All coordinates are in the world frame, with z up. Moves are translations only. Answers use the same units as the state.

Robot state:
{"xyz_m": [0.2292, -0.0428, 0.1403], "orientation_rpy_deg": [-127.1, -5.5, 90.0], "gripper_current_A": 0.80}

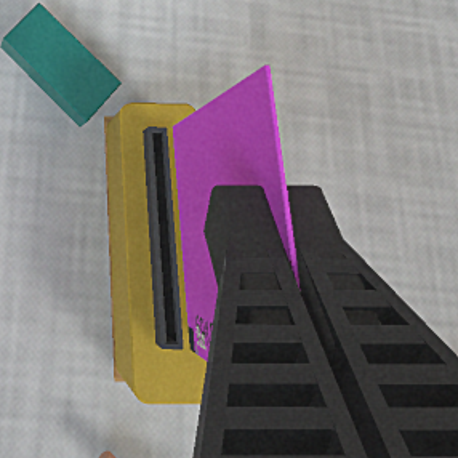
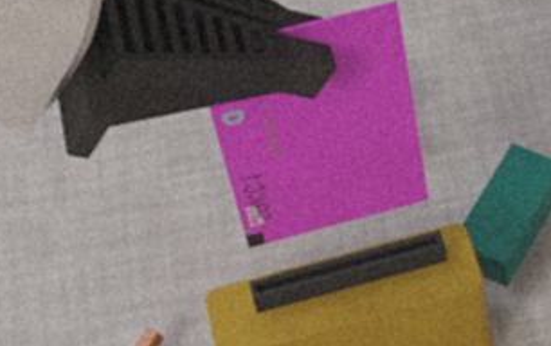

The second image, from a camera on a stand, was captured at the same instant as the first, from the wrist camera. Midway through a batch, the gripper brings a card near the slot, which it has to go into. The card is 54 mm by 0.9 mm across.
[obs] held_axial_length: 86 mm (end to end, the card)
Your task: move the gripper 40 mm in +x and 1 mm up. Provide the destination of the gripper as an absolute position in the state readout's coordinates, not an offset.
[0.2692, -0.0428, 0.1413]
